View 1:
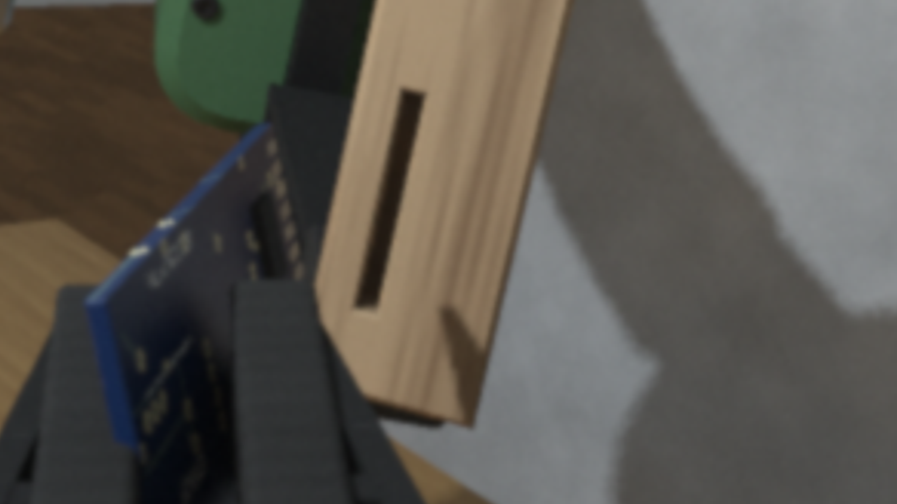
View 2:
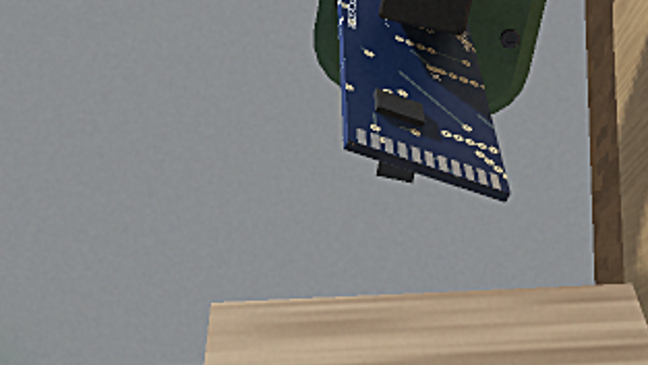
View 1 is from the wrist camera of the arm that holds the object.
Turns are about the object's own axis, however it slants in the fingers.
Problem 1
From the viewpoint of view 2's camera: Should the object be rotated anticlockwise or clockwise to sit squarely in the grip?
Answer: anticlockwise
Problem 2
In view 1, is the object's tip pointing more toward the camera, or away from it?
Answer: away
